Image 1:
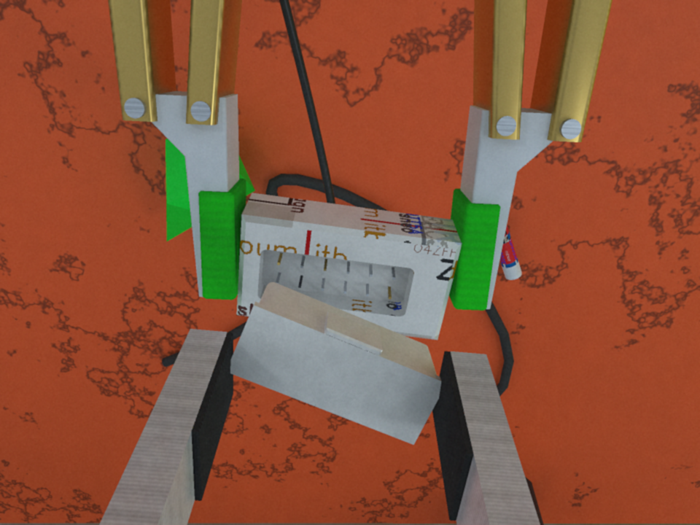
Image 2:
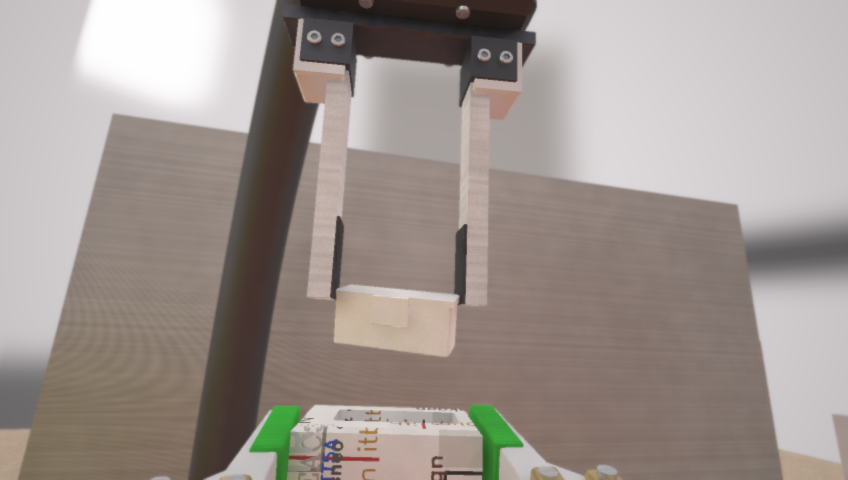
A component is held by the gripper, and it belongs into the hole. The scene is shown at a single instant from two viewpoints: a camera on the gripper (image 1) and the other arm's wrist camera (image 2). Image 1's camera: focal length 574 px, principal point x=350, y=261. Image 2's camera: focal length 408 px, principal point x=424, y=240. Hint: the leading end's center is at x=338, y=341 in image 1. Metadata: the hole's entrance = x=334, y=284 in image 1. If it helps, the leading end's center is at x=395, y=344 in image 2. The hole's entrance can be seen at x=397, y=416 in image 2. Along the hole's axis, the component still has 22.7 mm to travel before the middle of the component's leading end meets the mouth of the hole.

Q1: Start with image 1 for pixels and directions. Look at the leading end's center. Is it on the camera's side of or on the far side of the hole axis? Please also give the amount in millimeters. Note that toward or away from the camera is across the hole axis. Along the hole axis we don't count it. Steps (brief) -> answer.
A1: Image 1: leading end at x=338, y=341, hole at x=334, y=284
Image 2: leading end at x=395, y=344, hole at x=397, y=416
Let g be the gap along the axis, d the offset away from image 1's camera, and s the offset to the right in image 1
s ≈ 1.8 mm
In image 1 it looks 12.7 mm out along the axis: 0.5 g + 0.87 d - 0.01 s = 12.7
In image 2 it looks 22.4 mm out along the axis: 0.97 g + 0.23 d - 0.02 s = 22.4
Solving: g = 22.8 mm, d = 1.5 mm
Answer: far side, 1.5 mm

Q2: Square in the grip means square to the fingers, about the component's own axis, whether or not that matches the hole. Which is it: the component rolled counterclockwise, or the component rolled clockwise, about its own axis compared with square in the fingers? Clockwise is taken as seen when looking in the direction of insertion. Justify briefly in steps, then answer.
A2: Across its leading end, its midline runs from x=257, y=308 to x=416, y=372
Square in the fingers, that would run from x=251, y=333 to x=424, y=348
So it's rolled about 18° clockwise
Answer: clockwise

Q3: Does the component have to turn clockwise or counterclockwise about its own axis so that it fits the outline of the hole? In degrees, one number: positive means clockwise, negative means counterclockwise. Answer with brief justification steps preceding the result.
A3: Across its leading end, its midline runs from x=257, y=308 to x=416, y=372
Matched to the hole, that would run from x=251, y=330 to x=423, y=351
So it's rolled about 16° clockwise
Answer: -16

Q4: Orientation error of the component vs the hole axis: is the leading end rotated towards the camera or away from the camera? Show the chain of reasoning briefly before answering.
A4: If it were straight, the component would be seen about 36° from end-on
It's seen about 24° from end-on
Its back end leans 36 - 24 = 12° towards the camera, so its leading end points away from the camera
Answer: away
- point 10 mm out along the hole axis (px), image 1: x=333, y=304
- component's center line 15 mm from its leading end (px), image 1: x=336, y=371
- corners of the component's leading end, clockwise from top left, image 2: x=332, y=342, x=349, y=332, x=455, y=345, x=448, y=357
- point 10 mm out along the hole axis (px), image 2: x=398, y=384
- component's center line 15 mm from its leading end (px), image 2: x=397, y=300
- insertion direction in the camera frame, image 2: [-0.04, 0.98, -0.18]
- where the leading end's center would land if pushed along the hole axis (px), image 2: x=391, y=415
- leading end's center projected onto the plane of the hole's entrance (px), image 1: x=341, y=289
